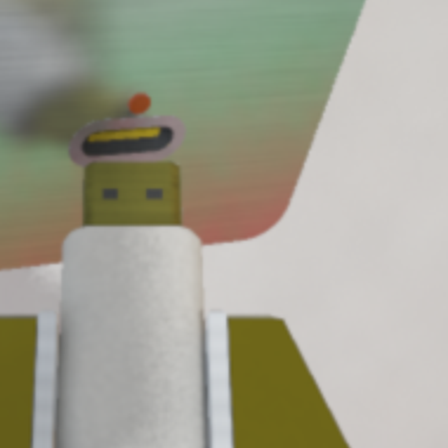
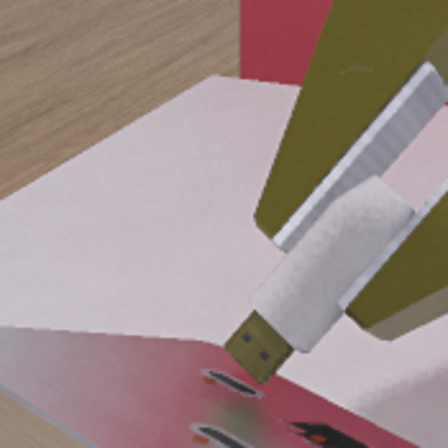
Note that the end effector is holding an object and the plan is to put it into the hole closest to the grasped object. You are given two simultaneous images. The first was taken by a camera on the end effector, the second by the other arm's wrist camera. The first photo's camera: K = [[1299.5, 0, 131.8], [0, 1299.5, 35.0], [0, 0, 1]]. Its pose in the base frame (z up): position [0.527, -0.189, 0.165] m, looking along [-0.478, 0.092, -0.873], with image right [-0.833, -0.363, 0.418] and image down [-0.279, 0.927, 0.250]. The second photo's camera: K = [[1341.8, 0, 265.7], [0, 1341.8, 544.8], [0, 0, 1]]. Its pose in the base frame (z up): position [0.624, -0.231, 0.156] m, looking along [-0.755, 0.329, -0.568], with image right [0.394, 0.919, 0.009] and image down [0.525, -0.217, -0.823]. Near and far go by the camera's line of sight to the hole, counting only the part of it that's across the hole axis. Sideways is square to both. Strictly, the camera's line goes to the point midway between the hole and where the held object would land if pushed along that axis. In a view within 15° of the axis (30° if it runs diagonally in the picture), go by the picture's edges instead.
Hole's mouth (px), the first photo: x=128, y=141
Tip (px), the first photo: x=132, y=167
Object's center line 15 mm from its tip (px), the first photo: x=132, y=331
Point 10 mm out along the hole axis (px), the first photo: x=172, y=219
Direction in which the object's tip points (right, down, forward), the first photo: [0.00, -0.79, 0.61]
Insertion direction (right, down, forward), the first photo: [-0.37, -0.58, 0.73]
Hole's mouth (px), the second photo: x=232, y=383
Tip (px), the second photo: x=242, y=366
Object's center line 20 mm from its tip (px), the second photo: x=340, y=254
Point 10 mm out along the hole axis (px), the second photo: x=251, y=313
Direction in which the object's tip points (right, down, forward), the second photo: [-0.66, 0.71, 0.24]
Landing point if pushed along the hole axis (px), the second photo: x=237, y=384
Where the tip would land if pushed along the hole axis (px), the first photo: x=120, y=147
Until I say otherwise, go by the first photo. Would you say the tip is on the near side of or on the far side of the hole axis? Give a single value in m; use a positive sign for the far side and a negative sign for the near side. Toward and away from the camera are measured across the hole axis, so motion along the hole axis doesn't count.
0.000
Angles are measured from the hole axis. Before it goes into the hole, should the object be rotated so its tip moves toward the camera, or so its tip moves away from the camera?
It should be rotated so its tip moves away from the camera.
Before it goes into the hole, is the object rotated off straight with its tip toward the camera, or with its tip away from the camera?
It's rotated with its tip toward the camera.
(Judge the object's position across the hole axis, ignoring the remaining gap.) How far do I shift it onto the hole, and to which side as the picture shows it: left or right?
1 mm to the right
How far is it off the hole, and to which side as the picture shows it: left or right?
1 mm to the left
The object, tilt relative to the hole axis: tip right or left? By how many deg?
25 deg right
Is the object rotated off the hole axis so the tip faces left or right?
Right
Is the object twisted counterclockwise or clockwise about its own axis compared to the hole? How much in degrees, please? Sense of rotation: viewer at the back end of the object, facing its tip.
16 deg counterclockwise
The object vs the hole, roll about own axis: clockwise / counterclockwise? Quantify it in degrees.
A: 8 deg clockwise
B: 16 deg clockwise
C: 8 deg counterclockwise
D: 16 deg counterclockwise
D
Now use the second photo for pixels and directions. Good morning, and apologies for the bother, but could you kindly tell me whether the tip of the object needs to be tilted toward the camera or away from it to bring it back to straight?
Away
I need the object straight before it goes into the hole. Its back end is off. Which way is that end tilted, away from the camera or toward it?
Away from the camera.
